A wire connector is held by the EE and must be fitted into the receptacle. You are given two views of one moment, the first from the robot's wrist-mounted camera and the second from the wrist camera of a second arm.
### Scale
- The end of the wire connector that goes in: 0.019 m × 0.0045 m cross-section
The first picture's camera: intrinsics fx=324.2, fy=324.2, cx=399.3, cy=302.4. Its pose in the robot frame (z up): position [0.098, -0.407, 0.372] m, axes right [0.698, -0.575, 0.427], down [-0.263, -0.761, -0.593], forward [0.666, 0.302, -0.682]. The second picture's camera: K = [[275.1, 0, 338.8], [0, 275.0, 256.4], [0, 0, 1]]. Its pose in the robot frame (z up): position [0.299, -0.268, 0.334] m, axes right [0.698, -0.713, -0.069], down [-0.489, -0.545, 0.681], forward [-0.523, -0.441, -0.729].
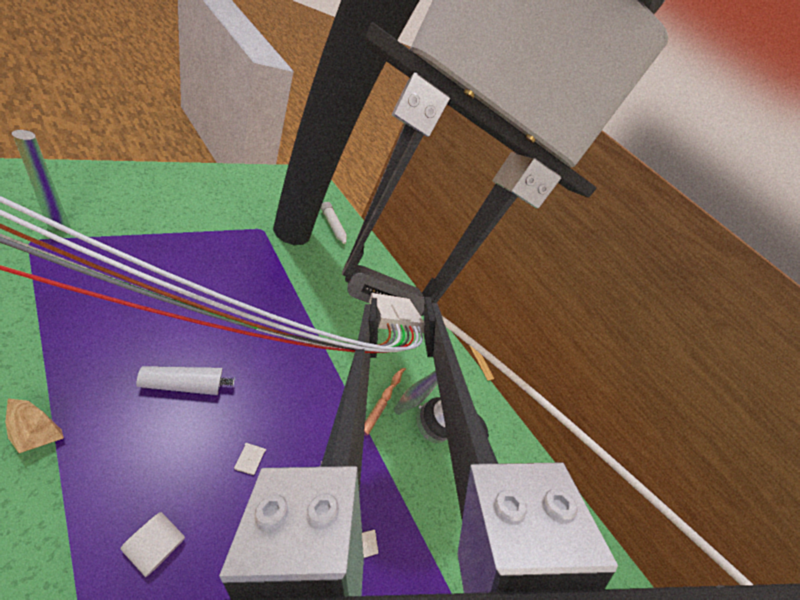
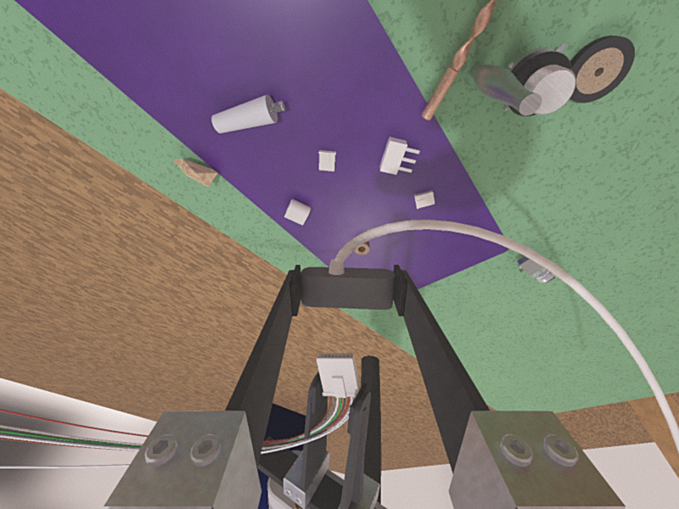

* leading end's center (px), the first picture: [389, 300]
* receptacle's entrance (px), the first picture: [379, 294]
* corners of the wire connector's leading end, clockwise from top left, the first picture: [371, 293], [408, 298], [406, 306], [369, 301]
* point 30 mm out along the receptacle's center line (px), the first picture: [383, 316]
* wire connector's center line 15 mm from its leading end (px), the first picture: [397, 315]
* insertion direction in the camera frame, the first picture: [-0.12, -0.39, 0.91]
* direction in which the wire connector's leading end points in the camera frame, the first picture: [-0.27, -0.46, 0.85]
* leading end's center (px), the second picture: [334, 355]
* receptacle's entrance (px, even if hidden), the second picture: [336, 301]
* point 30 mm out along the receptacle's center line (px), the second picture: [336, 351]
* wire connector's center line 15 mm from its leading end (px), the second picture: [339, 379]
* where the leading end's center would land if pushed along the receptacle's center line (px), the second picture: [335, 308]
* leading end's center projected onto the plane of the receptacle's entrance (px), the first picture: [384, 281]
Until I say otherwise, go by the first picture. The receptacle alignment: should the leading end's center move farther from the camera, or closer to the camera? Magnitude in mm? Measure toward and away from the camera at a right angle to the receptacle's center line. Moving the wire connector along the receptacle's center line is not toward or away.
6.4 mm farther
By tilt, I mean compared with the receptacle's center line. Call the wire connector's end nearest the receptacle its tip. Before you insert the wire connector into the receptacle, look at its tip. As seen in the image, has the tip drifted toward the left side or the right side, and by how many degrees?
The left side, 7 degrees
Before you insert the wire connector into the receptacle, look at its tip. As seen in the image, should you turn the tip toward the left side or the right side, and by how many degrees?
The right side, 7 degrees
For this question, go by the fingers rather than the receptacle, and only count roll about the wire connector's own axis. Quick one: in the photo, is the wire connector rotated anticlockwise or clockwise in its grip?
It's rotated clockwise in its grip.
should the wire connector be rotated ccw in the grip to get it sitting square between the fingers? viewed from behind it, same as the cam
yes
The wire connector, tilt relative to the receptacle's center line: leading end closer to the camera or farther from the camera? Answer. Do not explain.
closer
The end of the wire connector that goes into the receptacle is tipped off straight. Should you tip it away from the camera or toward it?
away
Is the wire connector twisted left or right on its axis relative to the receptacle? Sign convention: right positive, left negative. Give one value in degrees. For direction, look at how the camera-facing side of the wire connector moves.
-9
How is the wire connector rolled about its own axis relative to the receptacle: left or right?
left
